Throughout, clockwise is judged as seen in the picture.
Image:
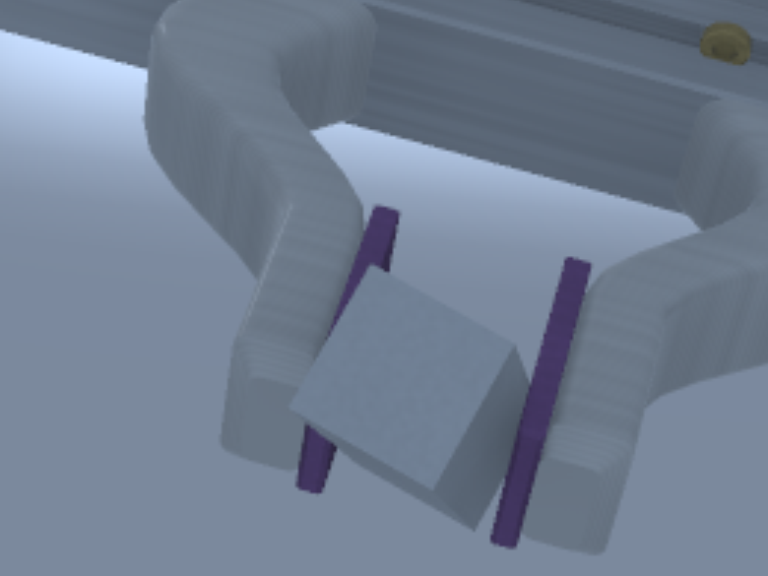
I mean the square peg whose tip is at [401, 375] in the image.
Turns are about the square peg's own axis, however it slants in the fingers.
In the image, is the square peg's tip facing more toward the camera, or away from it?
toward
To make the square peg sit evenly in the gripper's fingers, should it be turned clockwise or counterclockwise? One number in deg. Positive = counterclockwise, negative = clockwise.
14
